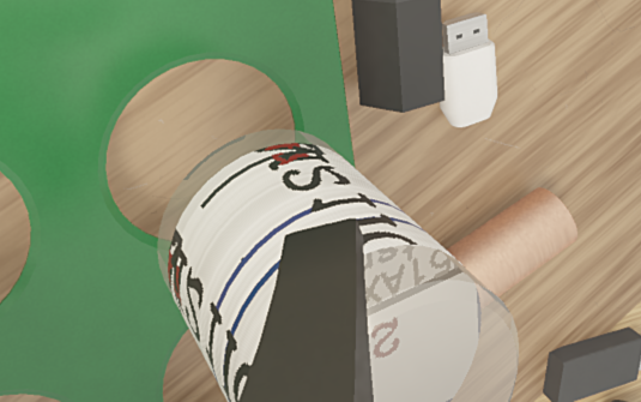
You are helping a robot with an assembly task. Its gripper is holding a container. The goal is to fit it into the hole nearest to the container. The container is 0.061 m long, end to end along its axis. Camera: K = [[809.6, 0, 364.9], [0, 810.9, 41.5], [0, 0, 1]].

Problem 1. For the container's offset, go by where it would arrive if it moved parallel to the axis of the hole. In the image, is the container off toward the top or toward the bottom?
Bottom

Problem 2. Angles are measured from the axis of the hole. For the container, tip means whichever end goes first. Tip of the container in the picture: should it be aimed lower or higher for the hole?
lower

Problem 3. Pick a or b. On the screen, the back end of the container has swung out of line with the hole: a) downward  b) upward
a

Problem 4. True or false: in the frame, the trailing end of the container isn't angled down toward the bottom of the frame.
False
